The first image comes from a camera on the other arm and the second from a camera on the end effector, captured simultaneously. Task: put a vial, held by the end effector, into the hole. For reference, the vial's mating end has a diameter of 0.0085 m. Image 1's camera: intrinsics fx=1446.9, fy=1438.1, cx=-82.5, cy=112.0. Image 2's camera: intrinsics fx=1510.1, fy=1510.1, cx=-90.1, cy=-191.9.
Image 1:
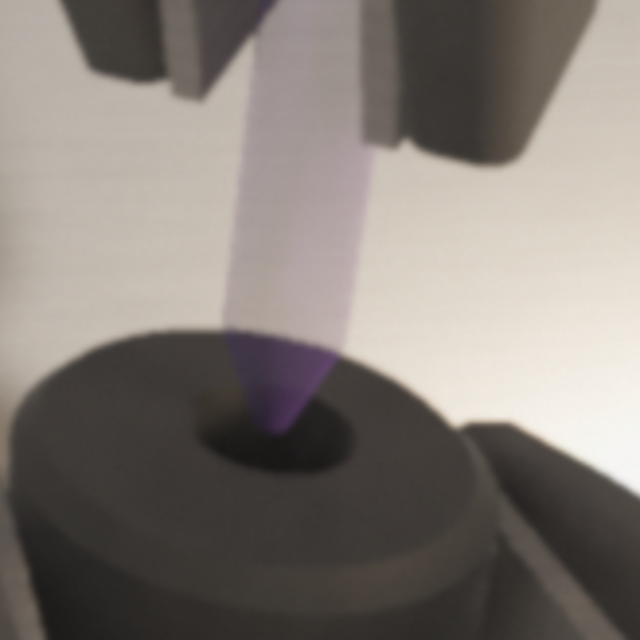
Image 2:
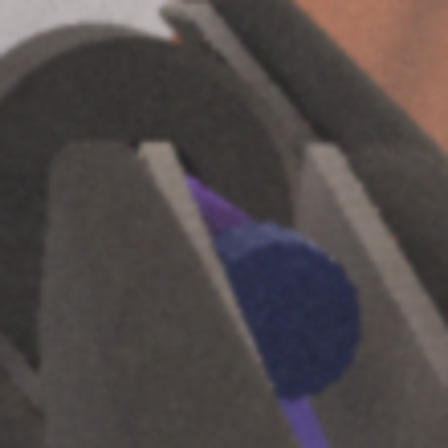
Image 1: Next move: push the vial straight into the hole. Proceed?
Yes. It's lined up and straight, so push it straight in.
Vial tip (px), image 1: (271, 423)
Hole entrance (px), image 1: (270, 426)
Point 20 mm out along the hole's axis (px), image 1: (305, 170)
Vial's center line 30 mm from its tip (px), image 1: (324, 25)
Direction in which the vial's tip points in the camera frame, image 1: [-0.03, 0.94, 0.35]
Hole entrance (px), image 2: (147, 202)
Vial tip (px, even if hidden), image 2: (147, 201)
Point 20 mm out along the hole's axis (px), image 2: (200, 248)
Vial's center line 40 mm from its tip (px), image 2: (272, 309)
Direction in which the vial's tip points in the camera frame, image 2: [-0.06, 0.07, 1.00]
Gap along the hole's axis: 0.2 mm
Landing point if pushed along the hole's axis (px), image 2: (146, 201)
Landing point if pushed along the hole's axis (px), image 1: (270, 425)
